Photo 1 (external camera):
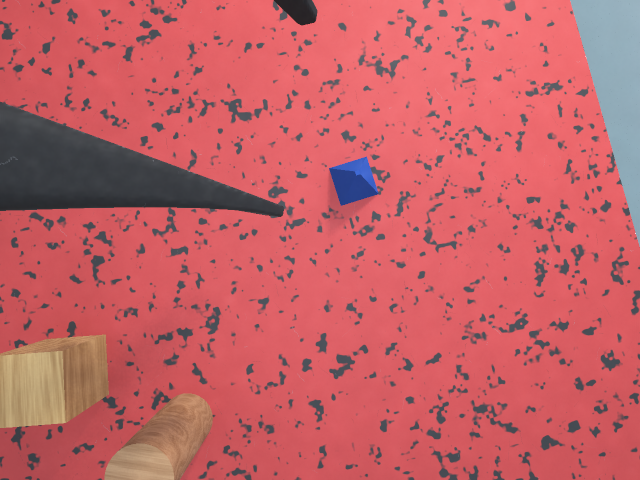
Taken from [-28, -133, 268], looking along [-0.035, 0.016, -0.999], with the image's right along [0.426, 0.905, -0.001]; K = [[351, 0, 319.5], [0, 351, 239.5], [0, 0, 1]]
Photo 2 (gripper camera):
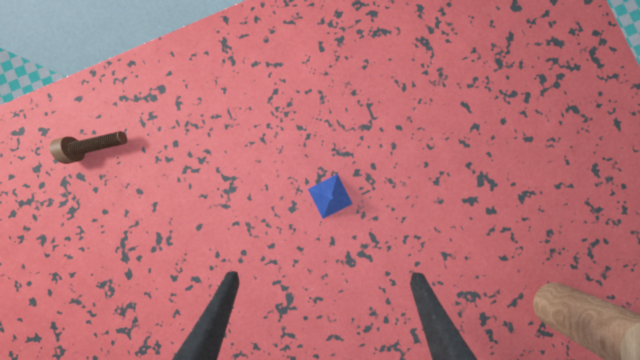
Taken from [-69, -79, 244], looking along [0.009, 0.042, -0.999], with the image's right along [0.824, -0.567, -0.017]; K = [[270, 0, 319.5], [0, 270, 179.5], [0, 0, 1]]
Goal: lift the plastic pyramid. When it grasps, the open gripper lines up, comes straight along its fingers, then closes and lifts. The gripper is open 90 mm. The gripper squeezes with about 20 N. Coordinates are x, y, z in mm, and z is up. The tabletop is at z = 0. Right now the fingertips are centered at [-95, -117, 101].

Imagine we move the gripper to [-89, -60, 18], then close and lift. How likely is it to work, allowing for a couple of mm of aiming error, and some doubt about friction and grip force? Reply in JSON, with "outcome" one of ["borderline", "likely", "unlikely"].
{"outcome": "unlikely"}

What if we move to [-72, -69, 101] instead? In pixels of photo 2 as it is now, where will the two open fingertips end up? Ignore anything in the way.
[224, 178] and [393, 178]

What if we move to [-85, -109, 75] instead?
[257, 245] and [403, 245]

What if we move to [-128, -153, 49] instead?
[251, 323] and [378, 324]
